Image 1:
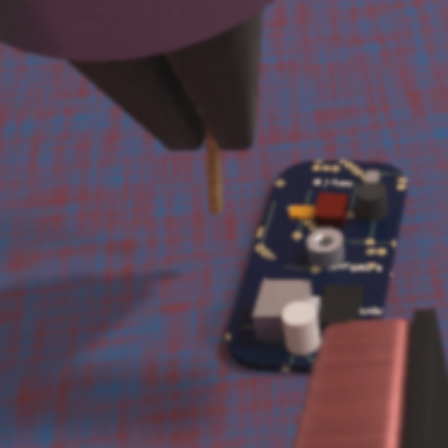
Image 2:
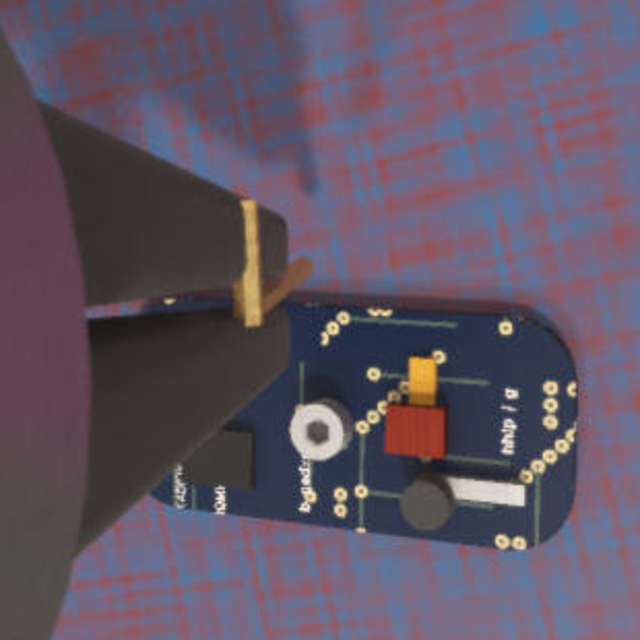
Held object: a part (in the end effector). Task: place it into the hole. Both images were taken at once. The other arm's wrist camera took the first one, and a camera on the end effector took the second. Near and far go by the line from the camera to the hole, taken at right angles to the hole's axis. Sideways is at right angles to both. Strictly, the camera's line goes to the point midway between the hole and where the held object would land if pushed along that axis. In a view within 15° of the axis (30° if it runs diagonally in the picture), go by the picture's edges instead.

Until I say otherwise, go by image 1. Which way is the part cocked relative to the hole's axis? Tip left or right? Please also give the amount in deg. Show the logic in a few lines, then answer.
Tip at (215, 211)
10 mm back along its center line: (213, 169)
If it were straight, that would be at (208, 173)
The difference has a component of 5.3 px right
At about 4.96 px/mm, that's 5.3 / 4.96 = 1.1 mm
Its back end leans asin(1.1 / 10) = 6° that way, so its tip points left
Answer: left, 6°
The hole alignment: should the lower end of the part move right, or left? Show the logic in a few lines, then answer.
Tip at (215, 211), hole at (324, 240)
Gap along the axis ≈ 7.1 mm
Pushed straight in, it lands at (220, 236)
Its miss has a component of 103.0 px left
Scale that way ≈ 4.8 px/mm
Offset = 103.0 / 4.8 = 21.5 mm
Answer: right
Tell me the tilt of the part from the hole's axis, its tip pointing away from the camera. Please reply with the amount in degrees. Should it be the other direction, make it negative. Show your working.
Tip at (215, 211)
10 mm back along its center line: (213, 169)
If it were straight, that would be at (208, 173)
The difference has a component of 3.7 px away from the camera
At about 2.97 px/mm, that's 3.7 / 2.97 = 1.2 mm
Its back end leans asin(1.2 / 10) = 7° that way, so its tip points toward the camera
Answer: -7
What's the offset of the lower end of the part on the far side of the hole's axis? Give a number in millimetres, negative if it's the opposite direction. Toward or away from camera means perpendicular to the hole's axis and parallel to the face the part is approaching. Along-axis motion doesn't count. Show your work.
Image 1: tip at (215, 211), hole at (324, 240)
Image 2: tip at (302, 267), hole at (316, 432)
Let g be the gap along the axis, d the offset away from image 1's camera, and s the offset to the right in image 1
s ≈ -21.5 mm
In image 1 it looks 9.1 mm out along the axis: 0.76 g + 0.65 d + 0.03 s = 9.1
In image 2 it looks -9.3 mm out along the axis: 0.36 g - 0.89 d + 0.27 s = -9.3
Solving: g = 7.0 mm, d = 6.8 mm
Answer: 6.8
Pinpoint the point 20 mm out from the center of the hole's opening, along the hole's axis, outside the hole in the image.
(315, 165)
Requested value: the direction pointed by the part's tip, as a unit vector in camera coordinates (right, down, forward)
[-0.04, 0.90, 0.43]
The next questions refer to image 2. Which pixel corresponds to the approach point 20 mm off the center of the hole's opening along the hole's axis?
(264, 463)
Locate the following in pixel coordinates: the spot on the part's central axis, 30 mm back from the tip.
(252, 305)
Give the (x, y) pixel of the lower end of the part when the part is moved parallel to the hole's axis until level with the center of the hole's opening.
(319, 263)
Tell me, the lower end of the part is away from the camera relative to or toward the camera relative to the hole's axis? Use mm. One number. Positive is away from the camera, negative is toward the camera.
-9.4
